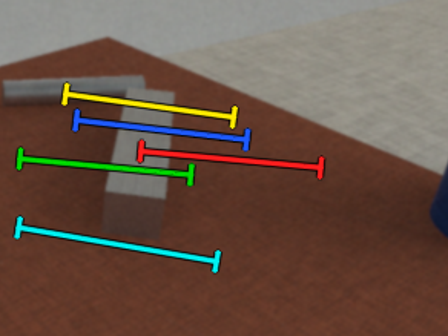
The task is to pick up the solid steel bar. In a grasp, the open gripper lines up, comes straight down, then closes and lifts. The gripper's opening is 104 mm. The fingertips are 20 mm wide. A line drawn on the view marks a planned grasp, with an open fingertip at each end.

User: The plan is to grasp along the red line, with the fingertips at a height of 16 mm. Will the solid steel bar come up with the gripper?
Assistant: No
